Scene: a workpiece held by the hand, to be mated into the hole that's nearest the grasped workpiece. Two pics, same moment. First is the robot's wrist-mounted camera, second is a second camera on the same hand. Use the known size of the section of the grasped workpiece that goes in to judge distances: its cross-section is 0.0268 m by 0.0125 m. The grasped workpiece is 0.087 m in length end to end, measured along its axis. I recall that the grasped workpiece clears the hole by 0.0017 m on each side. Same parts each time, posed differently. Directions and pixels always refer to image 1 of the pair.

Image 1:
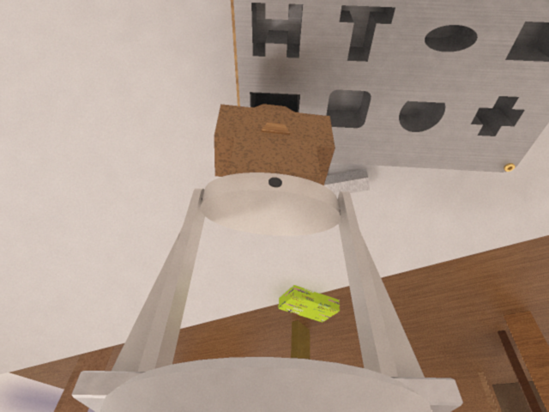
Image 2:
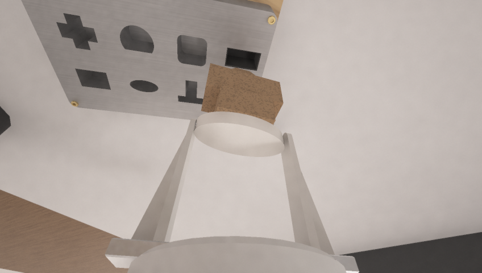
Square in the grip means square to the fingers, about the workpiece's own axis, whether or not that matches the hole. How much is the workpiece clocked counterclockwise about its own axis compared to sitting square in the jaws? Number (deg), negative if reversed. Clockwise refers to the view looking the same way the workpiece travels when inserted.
-5
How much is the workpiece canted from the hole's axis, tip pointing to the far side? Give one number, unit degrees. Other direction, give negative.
1
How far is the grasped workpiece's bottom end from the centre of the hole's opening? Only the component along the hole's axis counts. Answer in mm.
15 mm

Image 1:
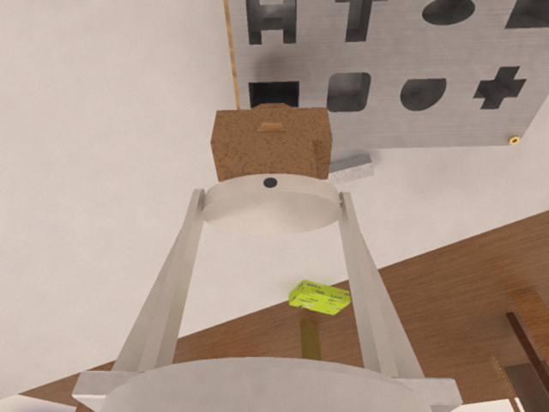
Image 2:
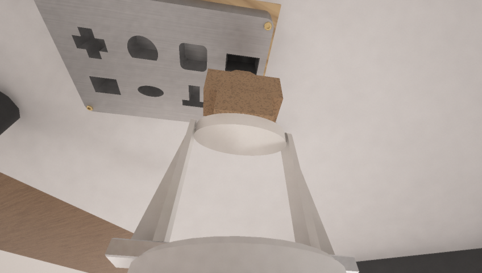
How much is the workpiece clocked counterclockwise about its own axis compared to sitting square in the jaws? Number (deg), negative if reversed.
3
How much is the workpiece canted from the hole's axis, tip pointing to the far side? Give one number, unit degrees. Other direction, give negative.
0
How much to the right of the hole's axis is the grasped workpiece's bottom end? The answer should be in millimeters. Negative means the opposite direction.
-1
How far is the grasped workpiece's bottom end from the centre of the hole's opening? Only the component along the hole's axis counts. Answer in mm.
18 mm

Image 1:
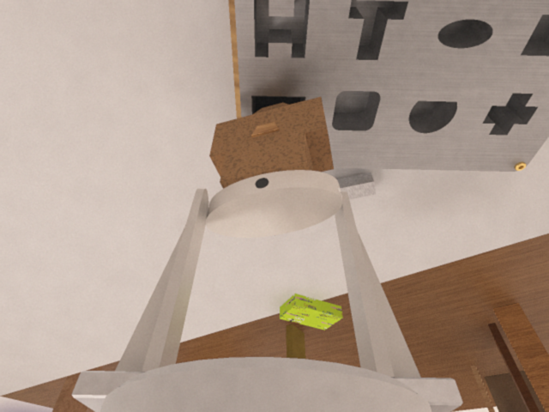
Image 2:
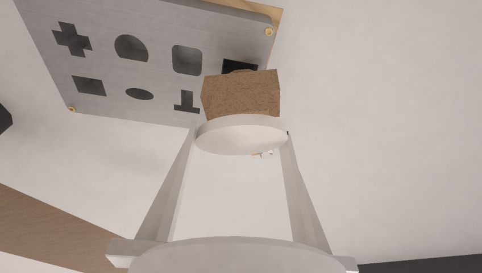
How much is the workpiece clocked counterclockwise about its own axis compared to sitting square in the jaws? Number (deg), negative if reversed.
17
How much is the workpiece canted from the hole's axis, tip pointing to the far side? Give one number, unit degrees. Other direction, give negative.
0
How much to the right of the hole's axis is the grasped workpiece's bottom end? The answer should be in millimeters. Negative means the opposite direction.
-3
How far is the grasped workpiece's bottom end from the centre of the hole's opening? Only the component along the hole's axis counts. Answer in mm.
1 mm

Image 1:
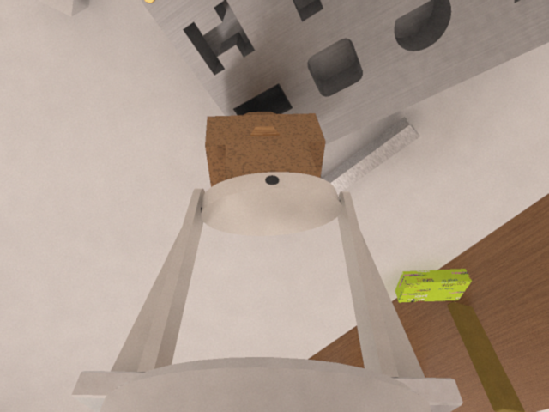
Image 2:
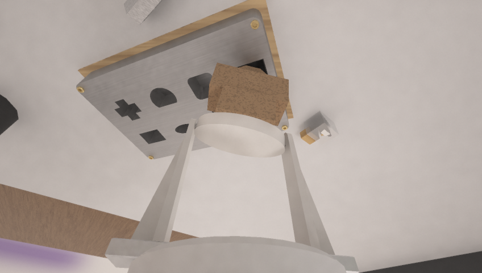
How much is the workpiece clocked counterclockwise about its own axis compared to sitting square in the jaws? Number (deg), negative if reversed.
0
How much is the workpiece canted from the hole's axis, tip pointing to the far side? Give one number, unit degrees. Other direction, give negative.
3
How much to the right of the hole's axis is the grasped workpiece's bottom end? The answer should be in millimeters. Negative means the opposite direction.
-2
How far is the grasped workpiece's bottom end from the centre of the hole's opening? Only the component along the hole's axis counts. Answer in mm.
2 mm

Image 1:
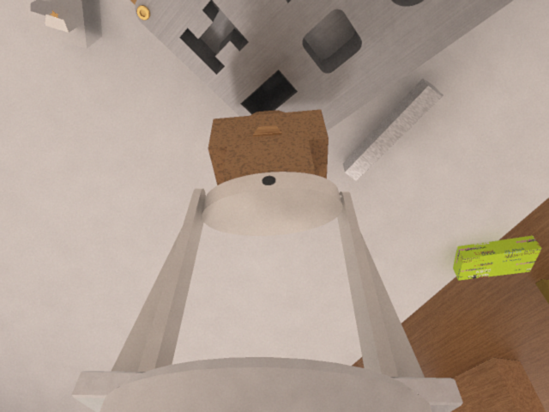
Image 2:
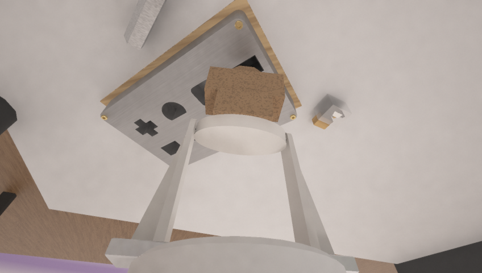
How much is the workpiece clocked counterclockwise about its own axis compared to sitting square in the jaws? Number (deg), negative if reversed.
6
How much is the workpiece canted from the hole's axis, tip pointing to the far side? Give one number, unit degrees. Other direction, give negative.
3
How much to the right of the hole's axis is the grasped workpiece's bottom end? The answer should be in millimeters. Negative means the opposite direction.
0
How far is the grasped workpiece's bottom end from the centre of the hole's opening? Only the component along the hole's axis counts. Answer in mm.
10 mm
